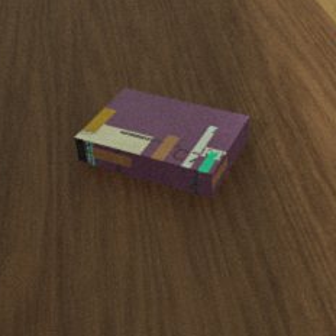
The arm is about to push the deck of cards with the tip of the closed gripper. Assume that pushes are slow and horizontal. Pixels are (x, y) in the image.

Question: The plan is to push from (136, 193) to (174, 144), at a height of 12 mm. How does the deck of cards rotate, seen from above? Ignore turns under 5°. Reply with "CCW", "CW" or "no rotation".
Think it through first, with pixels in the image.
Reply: In the image, it goes mostly up.
The center of mass is at (164, 138). Projected to the push's height, it's at (164, 133).
The push's line passes right of the center of mass.
Pushing up, right of the center of mass, turns it counterclockwise.
Answer: CCW
